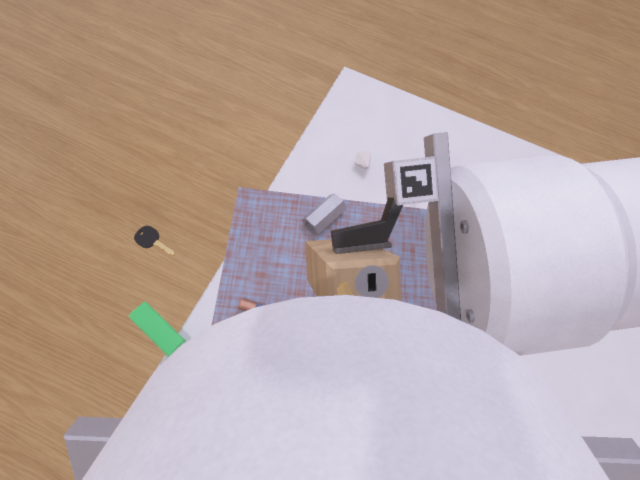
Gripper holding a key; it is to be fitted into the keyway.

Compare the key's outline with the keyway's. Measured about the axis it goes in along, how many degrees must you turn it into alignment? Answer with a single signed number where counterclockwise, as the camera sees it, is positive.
-27 degrees

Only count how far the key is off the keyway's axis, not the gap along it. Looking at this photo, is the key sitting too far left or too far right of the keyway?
It's sitting too far left.

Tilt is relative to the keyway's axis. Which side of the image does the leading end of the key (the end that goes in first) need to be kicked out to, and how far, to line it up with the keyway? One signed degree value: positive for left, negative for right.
12°

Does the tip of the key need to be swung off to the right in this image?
No.

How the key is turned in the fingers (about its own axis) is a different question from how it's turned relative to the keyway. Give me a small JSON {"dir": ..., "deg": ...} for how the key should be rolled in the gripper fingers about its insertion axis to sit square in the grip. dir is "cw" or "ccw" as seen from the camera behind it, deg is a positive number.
{"dir": "cw", "deg": 28}

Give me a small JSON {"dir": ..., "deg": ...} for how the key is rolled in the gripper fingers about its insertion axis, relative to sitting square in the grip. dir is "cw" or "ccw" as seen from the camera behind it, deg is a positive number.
{"dir": "ccw", "deg": 28}

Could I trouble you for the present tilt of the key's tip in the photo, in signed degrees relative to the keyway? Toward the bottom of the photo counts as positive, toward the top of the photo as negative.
-13°

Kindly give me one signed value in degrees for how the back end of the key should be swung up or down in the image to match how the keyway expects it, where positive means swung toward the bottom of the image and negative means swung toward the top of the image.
-13°
